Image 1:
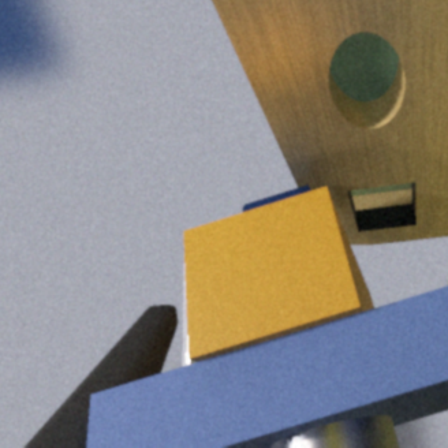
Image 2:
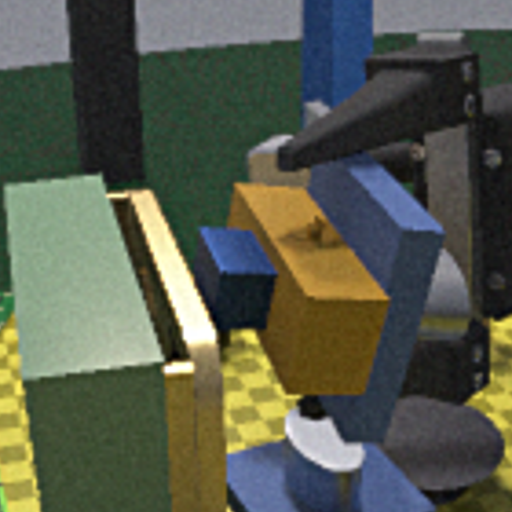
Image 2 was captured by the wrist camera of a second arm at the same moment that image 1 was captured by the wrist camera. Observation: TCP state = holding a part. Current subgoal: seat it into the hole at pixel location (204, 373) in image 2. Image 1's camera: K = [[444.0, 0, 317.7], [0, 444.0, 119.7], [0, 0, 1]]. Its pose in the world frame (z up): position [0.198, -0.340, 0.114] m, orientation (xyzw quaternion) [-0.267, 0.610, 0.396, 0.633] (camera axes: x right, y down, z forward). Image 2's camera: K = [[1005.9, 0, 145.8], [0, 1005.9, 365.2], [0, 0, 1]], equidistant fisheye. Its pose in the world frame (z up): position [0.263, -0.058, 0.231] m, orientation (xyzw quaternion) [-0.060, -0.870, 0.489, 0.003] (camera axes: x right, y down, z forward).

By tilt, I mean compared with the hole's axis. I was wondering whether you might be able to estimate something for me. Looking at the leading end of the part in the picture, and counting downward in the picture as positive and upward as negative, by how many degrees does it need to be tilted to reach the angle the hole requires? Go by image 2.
+9°
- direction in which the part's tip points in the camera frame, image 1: [-0.22, -0.75, 0.62]
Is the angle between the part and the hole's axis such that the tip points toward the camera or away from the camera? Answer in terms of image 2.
toward
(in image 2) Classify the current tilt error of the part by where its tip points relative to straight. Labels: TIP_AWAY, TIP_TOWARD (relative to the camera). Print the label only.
TIP_TOWARD
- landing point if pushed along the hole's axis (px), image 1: (289, 208)
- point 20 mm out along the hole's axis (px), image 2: (292, 361)
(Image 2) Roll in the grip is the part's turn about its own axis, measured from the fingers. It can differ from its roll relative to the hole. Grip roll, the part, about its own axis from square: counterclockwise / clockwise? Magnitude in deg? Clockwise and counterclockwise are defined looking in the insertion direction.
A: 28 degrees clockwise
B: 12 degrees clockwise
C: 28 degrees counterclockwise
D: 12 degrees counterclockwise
D
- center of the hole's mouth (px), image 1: (384, 209)
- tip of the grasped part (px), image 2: (204, 276)
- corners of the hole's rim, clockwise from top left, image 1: (346, 191), (416, 182), (416, 225), (358, 232)
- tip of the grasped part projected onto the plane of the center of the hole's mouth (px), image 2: (196, 277)
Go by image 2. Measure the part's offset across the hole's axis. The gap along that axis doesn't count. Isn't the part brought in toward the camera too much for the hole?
Yes
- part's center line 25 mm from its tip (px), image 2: (312, 282)
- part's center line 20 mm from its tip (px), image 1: (308, 310)
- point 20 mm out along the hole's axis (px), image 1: (398, 302)
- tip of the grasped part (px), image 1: (289, 216)
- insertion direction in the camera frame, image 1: [-0.05, -0.80, 0.60]
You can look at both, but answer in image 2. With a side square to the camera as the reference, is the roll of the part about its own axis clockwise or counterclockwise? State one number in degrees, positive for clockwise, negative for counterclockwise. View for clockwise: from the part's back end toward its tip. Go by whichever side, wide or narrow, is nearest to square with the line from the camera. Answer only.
-27
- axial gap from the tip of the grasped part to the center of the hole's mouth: 1.9 mm
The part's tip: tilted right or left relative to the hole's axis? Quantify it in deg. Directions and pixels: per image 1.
10 degrees left
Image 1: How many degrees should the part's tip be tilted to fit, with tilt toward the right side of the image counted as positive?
10°
